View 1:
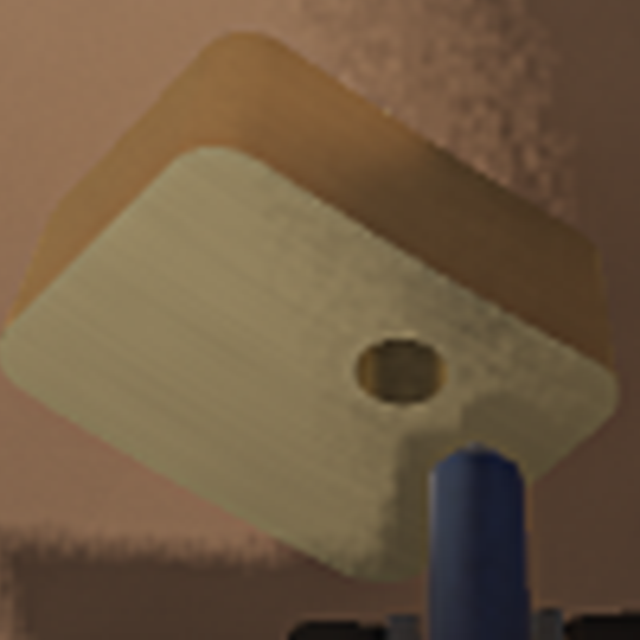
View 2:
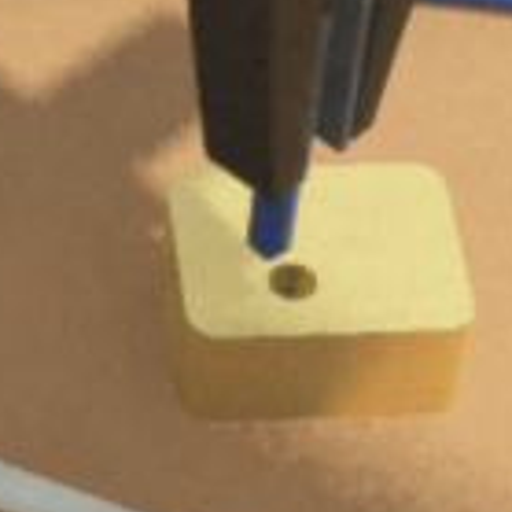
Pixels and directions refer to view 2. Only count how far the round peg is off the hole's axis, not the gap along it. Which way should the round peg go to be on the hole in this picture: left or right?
right
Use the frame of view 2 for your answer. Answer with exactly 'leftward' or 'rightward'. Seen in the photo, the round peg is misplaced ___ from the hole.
leftward
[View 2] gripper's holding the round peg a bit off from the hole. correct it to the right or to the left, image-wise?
to the right
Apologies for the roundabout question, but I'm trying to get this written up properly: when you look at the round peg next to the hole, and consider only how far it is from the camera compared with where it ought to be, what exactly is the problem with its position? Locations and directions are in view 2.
It's too close to the camera
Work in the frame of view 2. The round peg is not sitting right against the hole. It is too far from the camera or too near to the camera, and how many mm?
Too near to the camera, by 4 mm.
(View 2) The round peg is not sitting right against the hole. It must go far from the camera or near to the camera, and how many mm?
Far from the camera, by 4 mm.
